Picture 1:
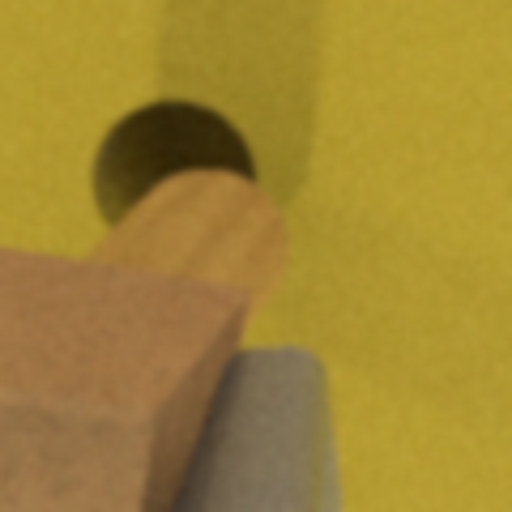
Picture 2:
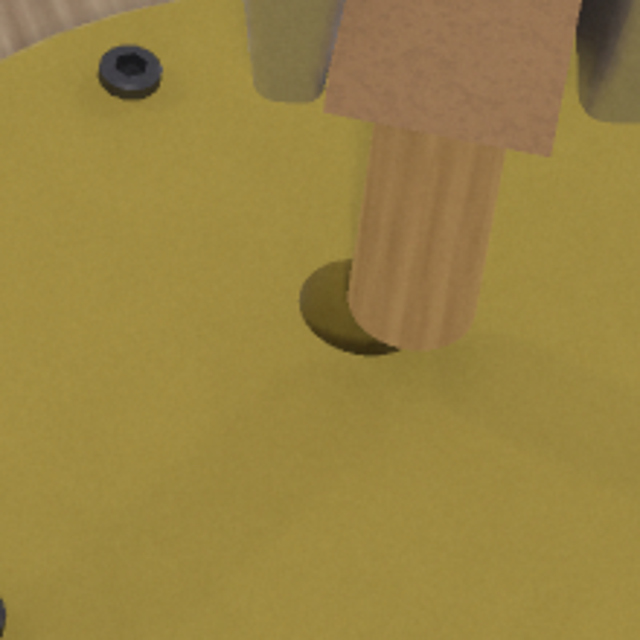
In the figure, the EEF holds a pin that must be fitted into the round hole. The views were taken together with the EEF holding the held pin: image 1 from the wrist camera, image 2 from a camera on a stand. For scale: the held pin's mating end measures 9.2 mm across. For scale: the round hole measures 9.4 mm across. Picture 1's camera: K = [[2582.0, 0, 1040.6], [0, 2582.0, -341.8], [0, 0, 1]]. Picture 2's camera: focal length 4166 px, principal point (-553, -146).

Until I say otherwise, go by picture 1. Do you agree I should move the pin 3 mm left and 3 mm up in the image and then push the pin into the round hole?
Yes. It's already straight, so go ahead.

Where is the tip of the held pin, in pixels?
(207, 248)

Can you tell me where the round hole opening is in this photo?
(173, 179)

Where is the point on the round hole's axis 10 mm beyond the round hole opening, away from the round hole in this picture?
(126, 230)

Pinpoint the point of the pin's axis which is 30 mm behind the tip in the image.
(32, 451)

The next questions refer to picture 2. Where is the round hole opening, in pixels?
(363, 306)

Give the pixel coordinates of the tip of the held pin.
(411, 302)

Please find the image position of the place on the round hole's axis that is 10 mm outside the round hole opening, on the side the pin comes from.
(379, 216)

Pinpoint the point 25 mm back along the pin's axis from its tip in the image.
(452, 63)

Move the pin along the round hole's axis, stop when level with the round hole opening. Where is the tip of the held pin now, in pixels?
(404, 339)

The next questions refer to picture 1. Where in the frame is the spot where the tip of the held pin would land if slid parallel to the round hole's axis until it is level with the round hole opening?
(225, 226)
